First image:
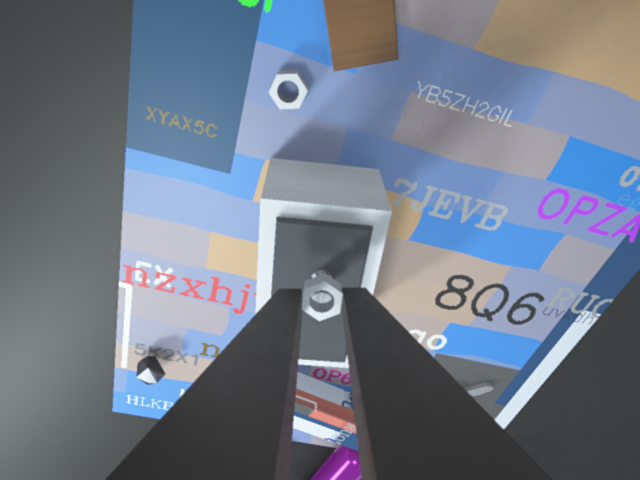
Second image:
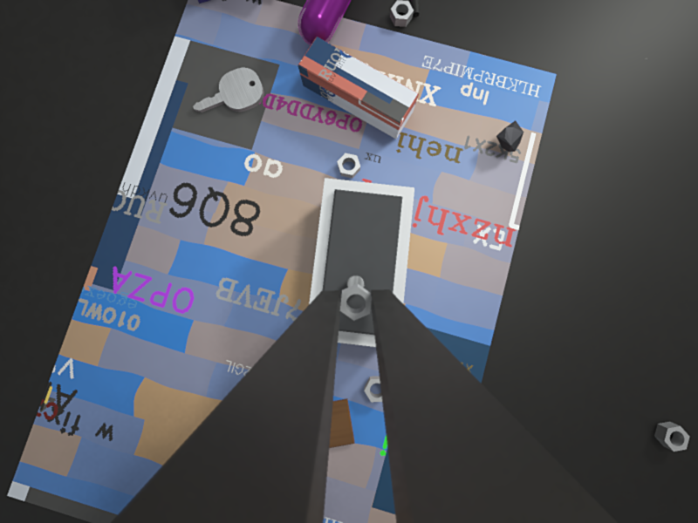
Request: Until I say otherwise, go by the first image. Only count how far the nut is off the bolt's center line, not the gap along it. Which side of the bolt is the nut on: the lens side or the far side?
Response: the lens side
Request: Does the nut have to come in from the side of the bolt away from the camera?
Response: No
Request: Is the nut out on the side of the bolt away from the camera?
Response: No
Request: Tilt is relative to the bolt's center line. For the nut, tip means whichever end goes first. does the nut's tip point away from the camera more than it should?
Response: yes
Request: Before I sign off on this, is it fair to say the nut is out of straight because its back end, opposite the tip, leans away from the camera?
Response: No
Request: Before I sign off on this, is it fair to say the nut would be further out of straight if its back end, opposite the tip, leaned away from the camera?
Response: No
